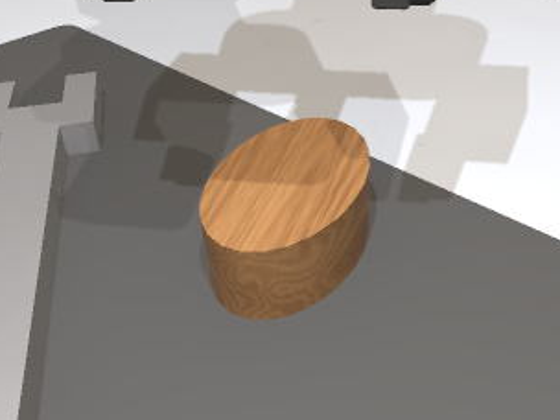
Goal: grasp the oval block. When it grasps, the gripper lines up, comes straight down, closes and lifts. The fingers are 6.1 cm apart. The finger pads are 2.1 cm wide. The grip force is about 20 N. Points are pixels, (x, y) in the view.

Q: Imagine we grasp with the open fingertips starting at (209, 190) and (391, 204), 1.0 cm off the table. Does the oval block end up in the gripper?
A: Yes.
